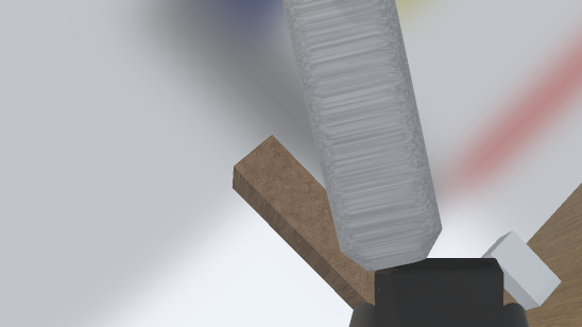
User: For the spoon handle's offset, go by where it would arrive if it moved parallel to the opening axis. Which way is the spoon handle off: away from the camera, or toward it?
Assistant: toward
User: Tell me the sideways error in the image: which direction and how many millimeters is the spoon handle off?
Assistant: Left, 7 mm
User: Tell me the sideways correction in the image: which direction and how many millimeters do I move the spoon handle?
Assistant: Right, 7 mm
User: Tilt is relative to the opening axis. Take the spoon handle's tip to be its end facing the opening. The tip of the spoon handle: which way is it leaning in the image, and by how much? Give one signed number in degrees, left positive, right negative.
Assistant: -11.7°
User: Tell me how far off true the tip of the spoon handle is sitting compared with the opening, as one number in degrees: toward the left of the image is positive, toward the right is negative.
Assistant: -11.7°
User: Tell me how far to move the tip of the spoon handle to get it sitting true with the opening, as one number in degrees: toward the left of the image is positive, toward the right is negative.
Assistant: 11.7°
